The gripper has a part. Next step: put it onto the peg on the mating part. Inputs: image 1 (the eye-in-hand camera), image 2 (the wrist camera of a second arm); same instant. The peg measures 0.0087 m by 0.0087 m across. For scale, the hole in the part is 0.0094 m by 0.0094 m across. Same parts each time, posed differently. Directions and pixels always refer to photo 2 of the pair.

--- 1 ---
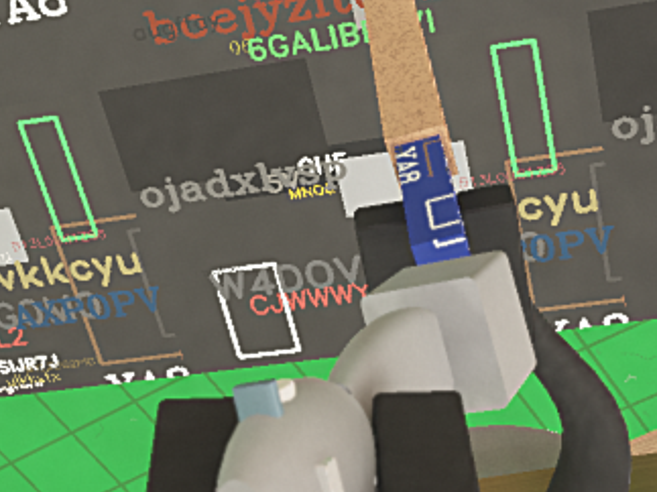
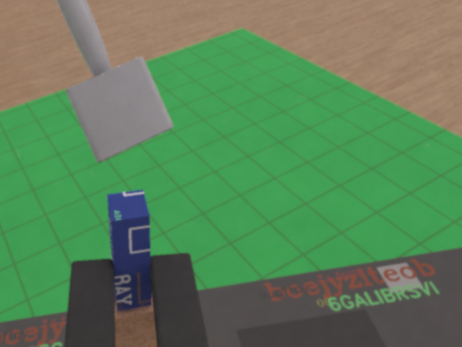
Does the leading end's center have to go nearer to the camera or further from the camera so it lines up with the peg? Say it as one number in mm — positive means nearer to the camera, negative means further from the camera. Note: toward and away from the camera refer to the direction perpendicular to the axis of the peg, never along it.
2.3
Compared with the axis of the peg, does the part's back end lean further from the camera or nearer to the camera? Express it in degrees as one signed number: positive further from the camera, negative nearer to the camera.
27
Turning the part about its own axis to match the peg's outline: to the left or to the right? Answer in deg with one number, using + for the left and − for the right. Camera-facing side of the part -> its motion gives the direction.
4
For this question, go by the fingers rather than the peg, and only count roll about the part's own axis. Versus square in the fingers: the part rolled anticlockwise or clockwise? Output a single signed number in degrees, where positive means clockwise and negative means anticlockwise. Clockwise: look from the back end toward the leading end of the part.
-14
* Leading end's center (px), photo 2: [132, 140]
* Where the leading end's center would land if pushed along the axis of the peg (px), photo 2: [134, 197]

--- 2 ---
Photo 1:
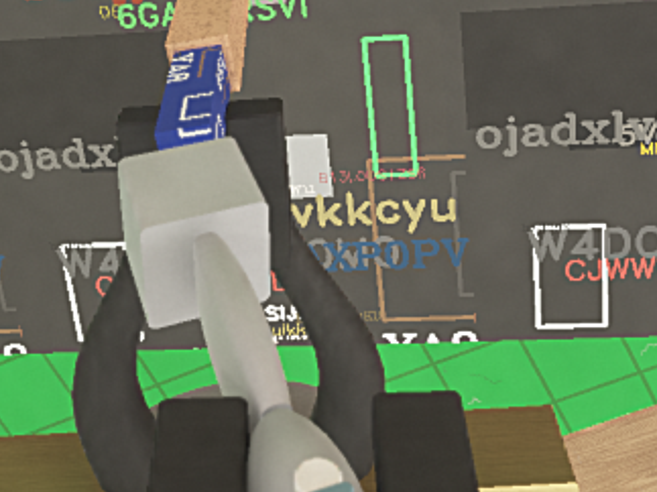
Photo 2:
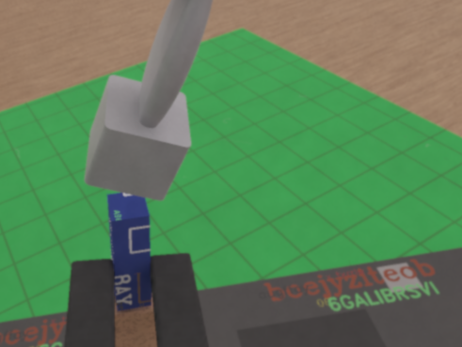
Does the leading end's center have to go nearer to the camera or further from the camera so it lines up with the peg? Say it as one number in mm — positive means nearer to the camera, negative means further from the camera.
-0.1
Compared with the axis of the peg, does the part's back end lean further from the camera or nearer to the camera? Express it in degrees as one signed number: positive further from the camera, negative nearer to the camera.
-7
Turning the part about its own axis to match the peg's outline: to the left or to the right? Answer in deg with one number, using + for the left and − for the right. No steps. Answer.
-9
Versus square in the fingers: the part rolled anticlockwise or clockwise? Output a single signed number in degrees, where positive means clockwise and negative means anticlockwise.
1
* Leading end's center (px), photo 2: [125, 163]
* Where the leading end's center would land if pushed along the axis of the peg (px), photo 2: [127, 204]

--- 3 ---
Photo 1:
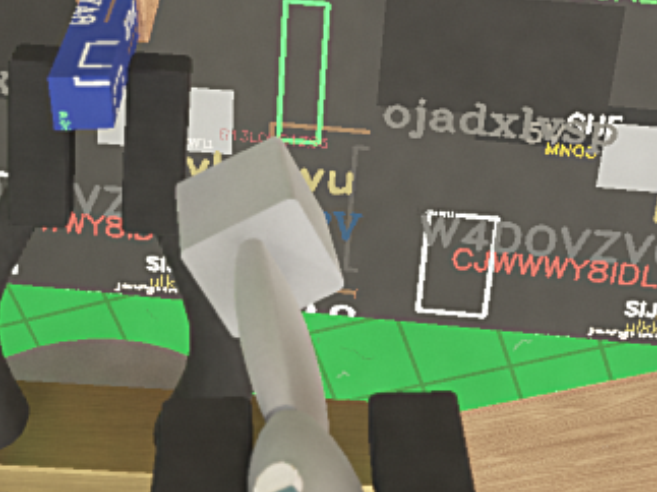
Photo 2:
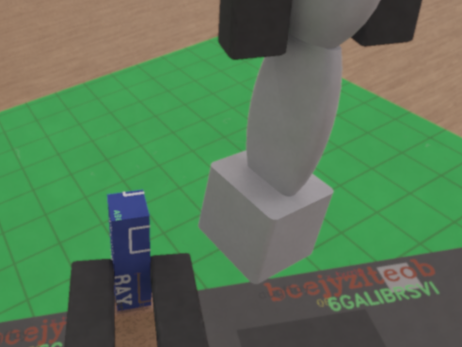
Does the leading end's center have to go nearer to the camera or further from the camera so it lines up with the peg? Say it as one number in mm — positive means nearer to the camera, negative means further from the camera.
-9.7
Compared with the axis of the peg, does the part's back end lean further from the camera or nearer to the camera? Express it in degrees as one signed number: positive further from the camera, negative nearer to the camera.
2
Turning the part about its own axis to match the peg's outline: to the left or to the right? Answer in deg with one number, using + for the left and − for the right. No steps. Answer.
24
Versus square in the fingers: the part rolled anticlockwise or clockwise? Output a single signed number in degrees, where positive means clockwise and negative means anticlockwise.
-24
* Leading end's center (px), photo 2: [253, 239]
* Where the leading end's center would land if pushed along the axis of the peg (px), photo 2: [253, 244]
